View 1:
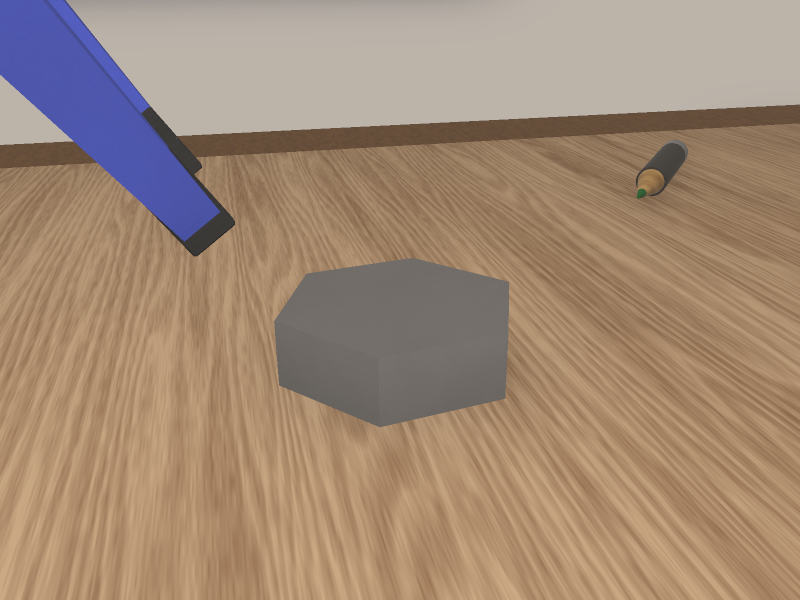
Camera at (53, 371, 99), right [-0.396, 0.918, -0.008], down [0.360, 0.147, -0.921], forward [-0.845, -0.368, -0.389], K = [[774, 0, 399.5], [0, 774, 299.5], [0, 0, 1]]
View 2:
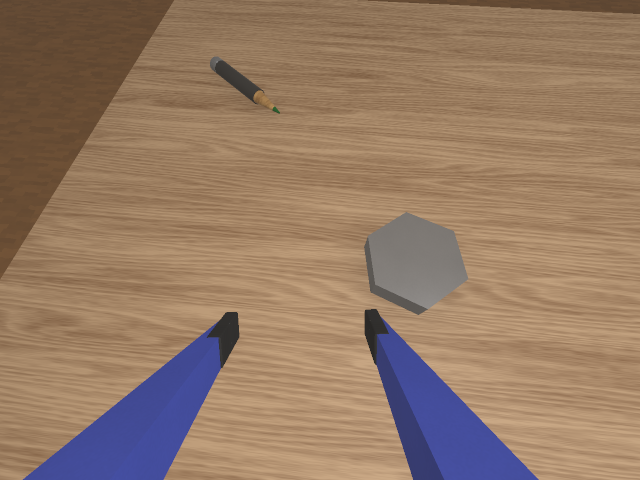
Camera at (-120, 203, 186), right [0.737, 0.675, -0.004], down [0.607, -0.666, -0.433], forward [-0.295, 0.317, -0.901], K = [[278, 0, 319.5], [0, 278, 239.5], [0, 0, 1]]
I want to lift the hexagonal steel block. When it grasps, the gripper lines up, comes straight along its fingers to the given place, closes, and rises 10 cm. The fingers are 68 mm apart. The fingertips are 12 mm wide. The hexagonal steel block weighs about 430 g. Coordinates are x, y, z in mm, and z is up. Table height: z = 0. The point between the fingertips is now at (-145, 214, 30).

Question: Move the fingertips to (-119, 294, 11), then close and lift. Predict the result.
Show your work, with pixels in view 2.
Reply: Open fingertips: (363, 264) and (465, 262)
Their height above the table: 11 mm
Way in: clear.
The fingers overlap it by 13 mm from their tips.
Width at the pads: 58 mm
Once gripped, the pads press on it head-on.
Weight: about 430 g
Center of mass: (412, 261)
The pads can hold that.
Answer: It's held firmly, and lifts cleanly.

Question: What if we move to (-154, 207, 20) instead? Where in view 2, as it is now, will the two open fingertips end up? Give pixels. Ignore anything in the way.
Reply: (224, 324) and (341, 321)

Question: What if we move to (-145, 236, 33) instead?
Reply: (268, 293) and (389, 291)
